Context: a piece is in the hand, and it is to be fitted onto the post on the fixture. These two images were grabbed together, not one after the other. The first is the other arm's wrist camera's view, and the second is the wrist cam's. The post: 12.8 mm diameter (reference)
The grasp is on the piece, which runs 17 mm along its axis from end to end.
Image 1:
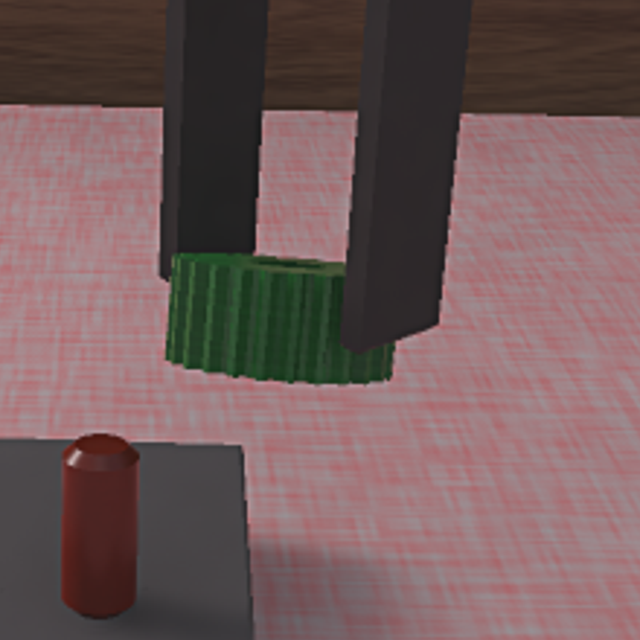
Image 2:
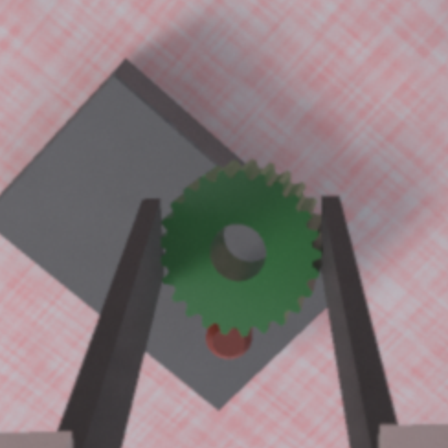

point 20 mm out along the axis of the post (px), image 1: (103, 328)
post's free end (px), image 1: (101, 444)
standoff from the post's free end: 7 mm
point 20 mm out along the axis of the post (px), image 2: (225, 388)
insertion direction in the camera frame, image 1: [-0.02, 0.88, 0.48]
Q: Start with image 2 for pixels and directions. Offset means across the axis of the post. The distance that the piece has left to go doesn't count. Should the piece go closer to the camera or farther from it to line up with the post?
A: Farther
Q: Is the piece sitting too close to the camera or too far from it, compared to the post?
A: Too close
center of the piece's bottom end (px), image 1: (277, 367)
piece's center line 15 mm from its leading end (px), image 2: (239, 250)
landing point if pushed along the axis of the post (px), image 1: (275, 404)
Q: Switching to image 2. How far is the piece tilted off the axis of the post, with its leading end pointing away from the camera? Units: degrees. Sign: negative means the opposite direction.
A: 11
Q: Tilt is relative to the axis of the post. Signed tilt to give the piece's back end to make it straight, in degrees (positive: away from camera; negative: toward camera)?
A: +11°
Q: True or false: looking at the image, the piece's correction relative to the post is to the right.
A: False
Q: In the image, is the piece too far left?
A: No
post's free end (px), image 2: (228, 342)
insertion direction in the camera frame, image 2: [-0.01, -0.22, 0.98]
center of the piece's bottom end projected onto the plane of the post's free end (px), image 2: (250, 224)
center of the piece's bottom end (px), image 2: (249, 235)
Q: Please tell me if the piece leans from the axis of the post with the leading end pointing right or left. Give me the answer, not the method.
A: right
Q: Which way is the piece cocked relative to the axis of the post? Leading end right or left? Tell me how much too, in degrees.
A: right, 9°
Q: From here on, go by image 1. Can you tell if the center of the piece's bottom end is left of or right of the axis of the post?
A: right
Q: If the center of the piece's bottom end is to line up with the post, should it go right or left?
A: left
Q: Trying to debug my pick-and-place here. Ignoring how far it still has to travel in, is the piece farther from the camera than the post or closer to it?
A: Farther
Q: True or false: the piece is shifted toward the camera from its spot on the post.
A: False
